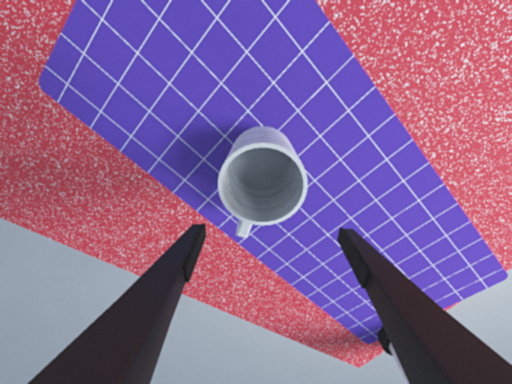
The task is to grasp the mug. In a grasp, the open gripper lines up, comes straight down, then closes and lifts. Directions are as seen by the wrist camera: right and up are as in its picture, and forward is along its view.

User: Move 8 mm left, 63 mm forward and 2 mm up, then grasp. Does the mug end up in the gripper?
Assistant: No.

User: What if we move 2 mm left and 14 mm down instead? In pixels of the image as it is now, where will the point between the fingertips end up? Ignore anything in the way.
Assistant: [269, 252]

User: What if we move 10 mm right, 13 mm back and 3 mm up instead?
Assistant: [289, 231]

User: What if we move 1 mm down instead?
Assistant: [271, 233]
